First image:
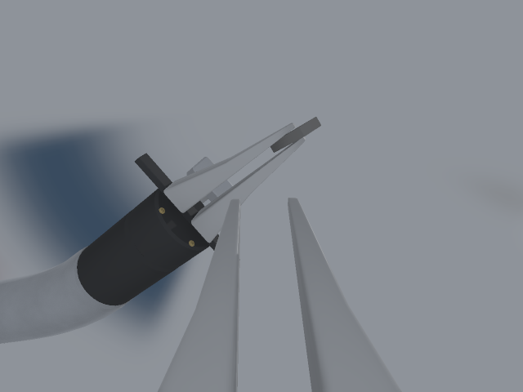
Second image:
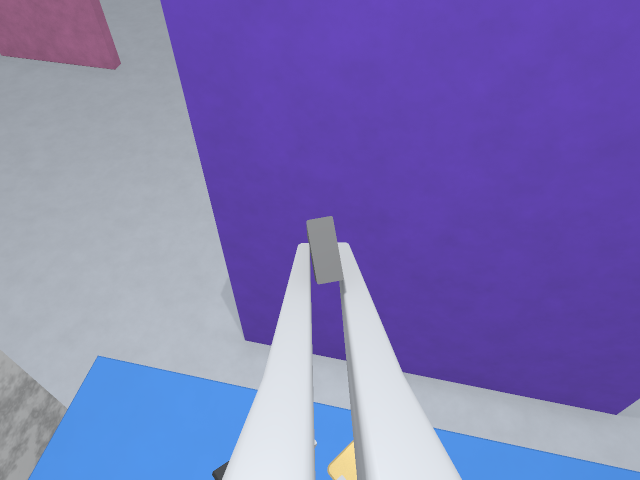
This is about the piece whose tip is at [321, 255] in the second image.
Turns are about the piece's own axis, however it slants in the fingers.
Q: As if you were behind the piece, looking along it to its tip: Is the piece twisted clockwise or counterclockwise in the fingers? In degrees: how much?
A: counterclockwise, 9 degrees

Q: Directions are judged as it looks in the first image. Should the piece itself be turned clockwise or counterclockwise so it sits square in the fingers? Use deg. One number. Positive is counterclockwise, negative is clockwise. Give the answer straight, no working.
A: +9

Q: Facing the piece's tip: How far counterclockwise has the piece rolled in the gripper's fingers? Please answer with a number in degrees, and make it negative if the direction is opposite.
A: -9
